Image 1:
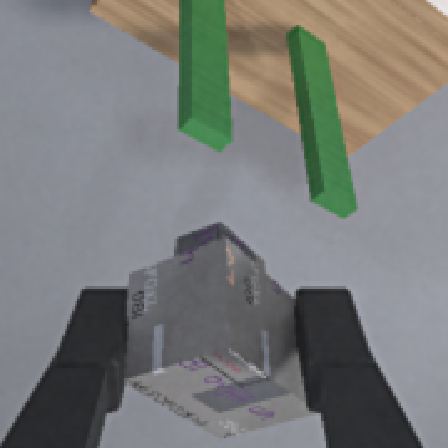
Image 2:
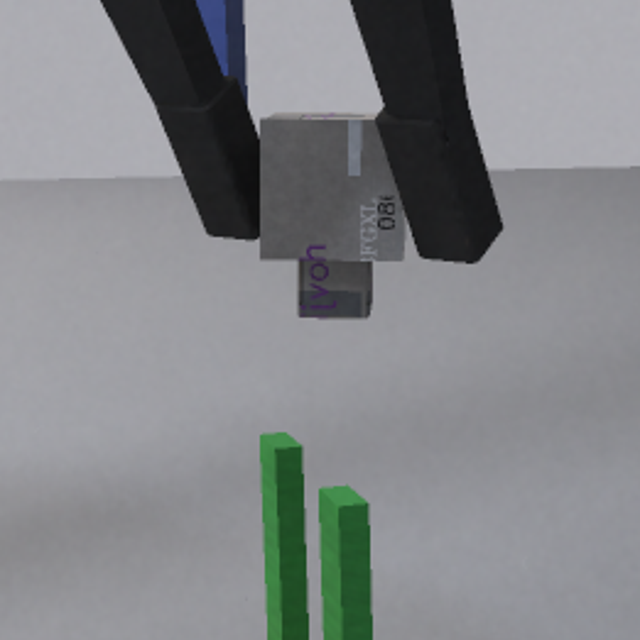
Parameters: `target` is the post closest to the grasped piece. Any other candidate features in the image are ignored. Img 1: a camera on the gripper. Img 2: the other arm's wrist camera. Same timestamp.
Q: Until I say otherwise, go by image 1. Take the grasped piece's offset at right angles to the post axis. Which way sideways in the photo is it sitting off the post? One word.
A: right
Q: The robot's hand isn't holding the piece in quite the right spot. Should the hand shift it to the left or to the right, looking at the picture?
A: It should shift it to the left.
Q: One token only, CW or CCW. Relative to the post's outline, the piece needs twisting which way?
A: CCW
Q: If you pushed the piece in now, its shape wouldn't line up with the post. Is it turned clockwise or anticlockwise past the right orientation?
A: It's turned clockwise past it.
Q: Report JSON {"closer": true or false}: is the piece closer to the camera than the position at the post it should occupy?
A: {"closer": false}
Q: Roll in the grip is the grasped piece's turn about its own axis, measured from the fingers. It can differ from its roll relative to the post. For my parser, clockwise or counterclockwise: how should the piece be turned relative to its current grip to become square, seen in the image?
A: clockwise
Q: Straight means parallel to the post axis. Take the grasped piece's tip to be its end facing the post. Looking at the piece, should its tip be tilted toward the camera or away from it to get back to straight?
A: away
